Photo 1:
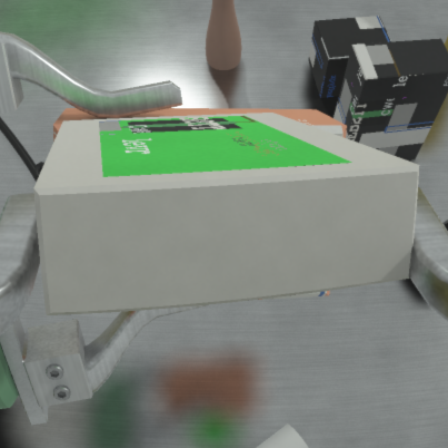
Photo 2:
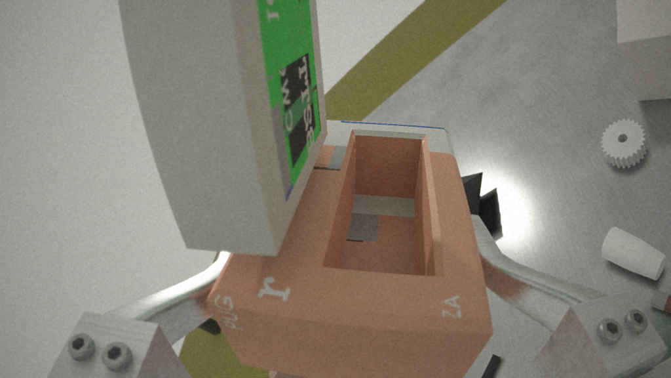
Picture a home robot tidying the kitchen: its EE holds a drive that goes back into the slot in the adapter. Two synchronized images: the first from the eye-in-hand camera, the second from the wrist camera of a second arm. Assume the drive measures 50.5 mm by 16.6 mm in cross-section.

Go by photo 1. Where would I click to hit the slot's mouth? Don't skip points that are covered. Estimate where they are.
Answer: (205, 237)

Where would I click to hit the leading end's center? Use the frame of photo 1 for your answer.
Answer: (170, 150)

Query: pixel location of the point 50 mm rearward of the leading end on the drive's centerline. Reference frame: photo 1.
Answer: (215, 206)

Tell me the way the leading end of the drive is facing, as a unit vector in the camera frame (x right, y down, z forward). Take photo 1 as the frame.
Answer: [-0.14, -0.16, 0.98]

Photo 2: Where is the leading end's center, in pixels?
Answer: (273, 179)

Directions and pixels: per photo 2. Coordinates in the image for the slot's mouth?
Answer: (386, 181)

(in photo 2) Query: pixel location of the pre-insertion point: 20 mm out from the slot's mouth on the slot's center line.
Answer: (390, 104)

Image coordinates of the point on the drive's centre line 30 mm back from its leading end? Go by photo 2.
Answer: (251, 42)

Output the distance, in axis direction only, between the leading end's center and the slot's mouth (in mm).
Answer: 5.2 mm

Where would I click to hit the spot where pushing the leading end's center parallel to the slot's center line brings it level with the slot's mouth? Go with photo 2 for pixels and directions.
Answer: (276, 198)

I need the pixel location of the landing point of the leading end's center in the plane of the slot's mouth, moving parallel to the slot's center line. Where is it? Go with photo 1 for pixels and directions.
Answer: (169, 145)

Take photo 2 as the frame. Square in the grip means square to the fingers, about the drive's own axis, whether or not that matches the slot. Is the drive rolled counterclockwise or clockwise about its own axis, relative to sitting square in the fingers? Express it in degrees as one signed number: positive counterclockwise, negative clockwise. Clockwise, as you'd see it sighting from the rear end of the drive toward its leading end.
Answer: 0

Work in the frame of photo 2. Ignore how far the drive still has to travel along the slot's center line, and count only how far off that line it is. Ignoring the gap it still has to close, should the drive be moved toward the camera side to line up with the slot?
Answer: No

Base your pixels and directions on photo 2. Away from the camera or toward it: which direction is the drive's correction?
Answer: Away from the camera.

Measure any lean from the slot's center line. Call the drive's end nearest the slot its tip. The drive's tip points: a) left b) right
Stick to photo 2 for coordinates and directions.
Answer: b

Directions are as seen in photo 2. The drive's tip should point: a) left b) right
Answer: a

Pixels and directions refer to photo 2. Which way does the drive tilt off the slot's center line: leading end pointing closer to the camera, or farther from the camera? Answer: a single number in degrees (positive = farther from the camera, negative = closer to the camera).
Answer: -5

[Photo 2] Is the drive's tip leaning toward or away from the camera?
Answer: It's leaning toward the camera.

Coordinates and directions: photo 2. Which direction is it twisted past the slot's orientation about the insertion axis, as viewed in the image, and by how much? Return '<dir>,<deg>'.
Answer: counterclockwise,2

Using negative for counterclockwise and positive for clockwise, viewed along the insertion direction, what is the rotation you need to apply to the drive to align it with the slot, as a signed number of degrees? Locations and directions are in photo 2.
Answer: +2°
